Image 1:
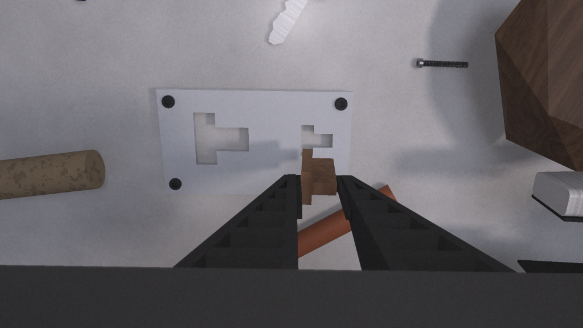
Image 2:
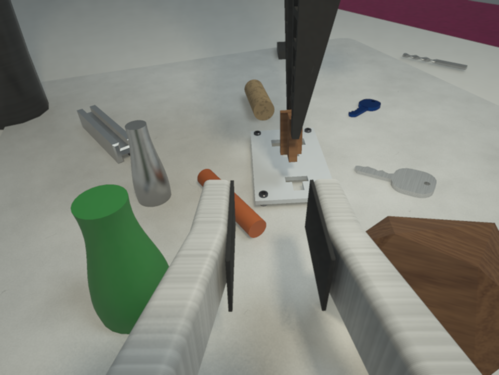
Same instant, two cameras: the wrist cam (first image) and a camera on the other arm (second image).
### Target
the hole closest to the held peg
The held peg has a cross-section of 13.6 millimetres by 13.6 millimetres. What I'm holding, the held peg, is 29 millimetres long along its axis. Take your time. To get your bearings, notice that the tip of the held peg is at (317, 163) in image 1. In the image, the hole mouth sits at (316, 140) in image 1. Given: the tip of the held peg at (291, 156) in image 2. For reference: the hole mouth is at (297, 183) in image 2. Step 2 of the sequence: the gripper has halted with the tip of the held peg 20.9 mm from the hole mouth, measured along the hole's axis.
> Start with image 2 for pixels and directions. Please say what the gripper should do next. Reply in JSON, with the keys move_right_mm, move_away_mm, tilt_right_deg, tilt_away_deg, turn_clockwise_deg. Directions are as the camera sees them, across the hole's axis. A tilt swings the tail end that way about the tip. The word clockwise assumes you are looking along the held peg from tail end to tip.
{"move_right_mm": 4.5, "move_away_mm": 0.2, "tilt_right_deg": 0, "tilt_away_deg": -2, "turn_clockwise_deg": 0}
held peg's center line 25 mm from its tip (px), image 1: (318, 185)
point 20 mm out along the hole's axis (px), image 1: (318, 153)
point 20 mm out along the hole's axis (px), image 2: (298, 157)
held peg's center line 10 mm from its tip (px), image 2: (291, 142)
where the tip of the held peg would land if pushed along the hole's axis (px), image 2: (290, 183)
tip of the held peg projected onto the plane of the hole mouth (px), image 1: (315, 149)
